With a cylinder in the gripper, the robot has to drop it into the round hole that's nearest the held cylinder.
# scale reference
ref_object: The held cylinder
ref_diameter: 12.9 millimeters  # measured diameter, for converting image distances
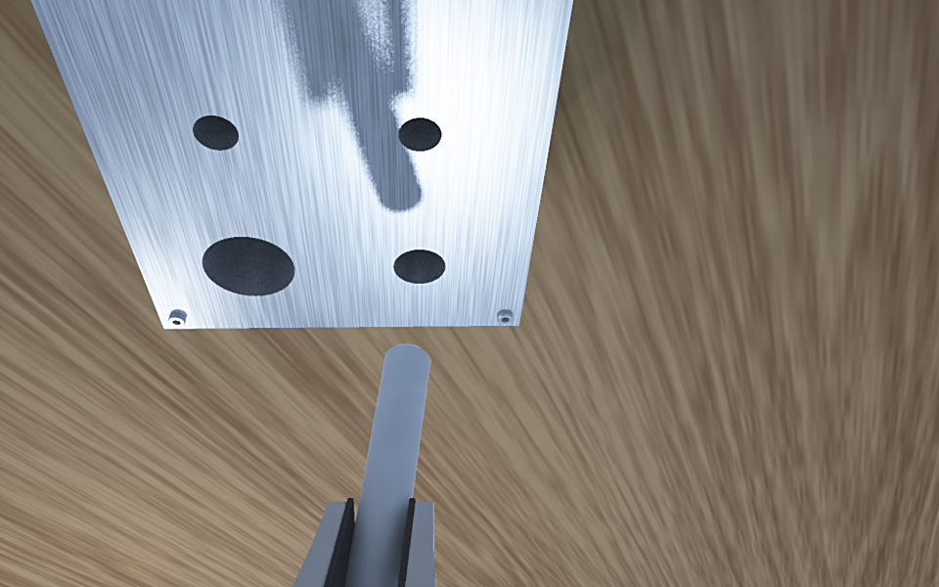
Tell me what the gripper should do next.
Tilt the cylinder's tail end 7.4° right, pivoting on its leading end. Move the cylinder 3.4 mm right and 3.4 mm farther from the camera. Then guide it straight in.
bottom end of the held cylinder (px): (408, 353)
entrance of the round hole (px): (419, 267)
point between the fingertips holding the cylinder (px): (382, 518)
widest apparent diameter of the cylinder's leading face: 31 px
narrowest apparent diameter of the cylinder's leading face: 18 px
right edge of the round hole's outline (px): (445, 266)
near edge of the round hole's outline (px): (419, 249)
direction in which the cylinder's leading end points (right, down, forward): [0.08, -0.77, 0.64]
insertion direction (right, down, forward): [-0.05, -0.78, 0.62]
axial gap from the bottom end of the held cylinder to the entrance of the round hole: 35.2 mm
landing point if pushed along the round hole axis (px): (408, 259)
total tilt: 7.4°
